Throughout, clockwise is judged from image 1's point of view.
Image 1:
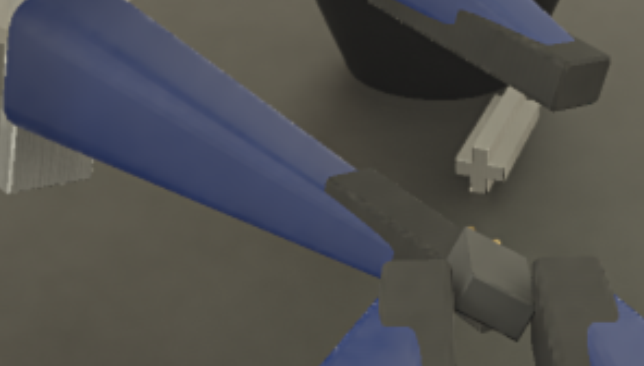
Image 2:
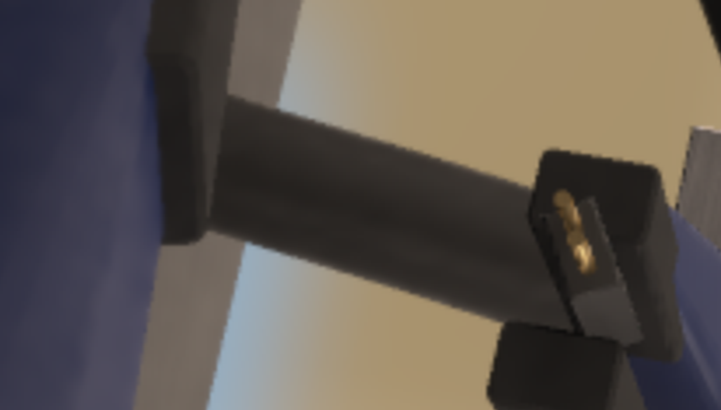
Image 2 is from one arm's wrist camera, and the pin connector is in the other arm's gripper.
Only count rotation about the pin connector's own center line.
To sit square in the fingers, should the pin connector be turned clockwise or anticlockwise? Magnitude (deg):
30° anticlockwise

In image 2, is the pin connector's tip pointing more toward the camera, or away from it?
Toward

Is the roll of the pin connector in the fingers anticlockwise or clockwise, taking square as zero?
Clockwise

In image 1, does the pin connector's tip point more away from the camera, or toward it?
Away
